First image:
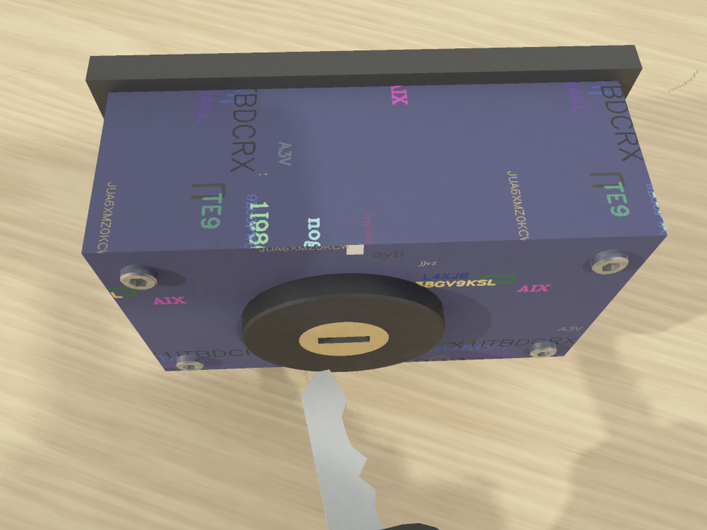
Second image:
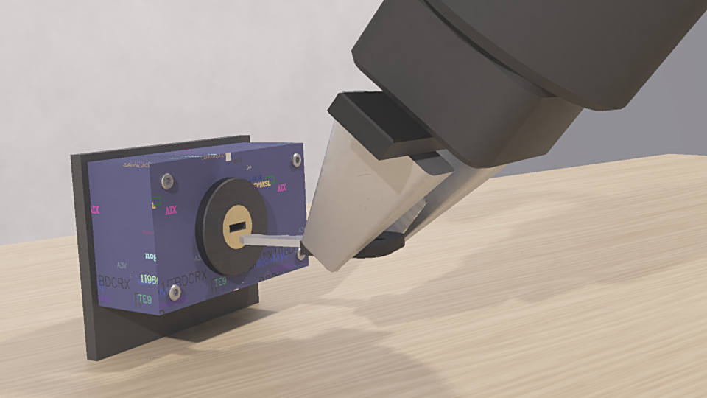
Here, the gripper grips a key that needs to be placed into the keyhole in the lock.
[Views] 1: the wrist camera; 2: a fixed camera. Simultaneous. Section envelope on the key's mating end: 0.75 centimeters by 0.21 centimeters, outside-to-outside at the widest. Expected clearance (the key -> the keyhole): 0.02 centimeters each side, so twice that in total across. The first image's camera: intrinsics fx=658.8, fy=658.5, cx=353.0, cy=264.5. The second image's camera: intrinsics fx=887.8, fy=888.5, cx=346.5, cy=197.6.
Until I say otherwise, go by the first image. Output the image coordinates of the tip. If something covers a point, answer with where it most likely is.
(322, 373)
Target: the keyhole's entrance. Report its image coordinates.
(344, 339)
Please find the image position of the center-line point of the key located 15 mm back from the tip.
(344, 473)
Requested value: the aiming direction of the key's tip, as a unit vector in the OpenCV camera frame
[-0.23, -0.86, 0.45]
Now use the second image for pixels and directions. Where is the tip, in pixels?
(241, 238)
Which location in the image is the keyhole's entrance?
(237, 226)
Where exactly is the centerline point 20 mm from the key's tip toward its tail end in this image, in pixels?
(300, 241)
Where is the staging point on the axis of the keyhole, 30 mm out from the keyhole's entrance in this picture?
(316, 233)
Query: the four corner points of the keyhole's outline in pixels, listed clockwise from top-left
(228, 225), (245, 221), (246, 228), (229, 233)
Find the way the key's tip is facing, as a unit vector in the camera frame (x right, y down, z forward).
[-0.92, -0.02, 0.39]
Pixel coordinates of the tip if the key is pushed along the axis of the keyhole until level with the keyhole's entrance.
(230, 237)
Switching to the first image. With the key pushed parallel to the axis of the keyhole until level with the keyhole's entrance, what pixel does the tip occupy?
(321, 347)
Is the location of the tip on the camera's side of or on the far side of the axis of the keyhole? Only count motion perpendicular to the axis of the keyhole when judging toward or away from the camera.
Far side
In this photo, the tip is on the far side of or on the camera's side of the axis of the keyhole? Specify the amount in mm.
Far side, 2.7 mm
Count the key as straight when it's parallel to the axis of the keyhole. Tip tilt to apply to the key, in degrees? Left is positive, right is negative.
-10.7°
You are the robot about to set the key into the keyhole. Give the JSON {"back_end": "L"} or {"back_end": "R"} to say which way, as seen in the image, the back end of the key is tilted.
{"back_end": "R"}
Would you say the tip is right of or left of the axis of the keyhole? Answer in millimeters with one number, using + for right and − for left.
-3.5
